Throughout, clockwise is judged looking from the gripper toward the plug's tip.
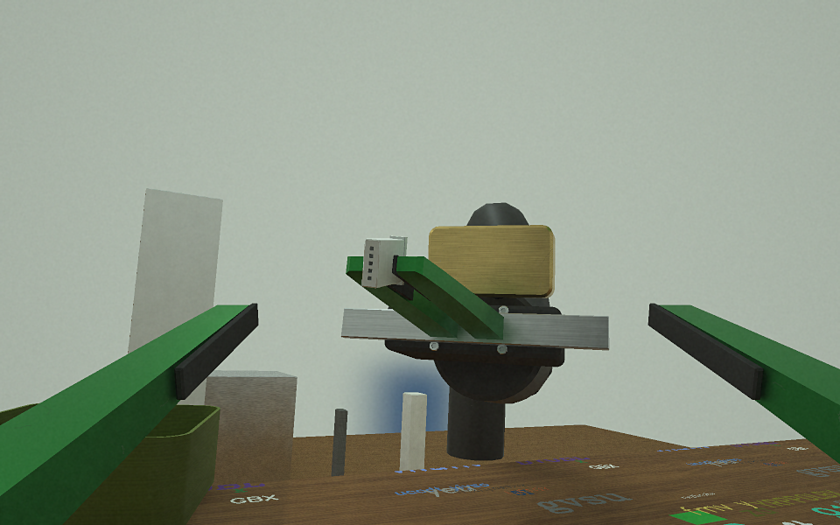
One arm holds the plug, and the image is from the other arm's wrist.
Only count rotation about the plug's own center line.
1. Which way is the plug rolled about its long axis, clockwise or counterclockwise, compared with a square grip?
counterclockwise
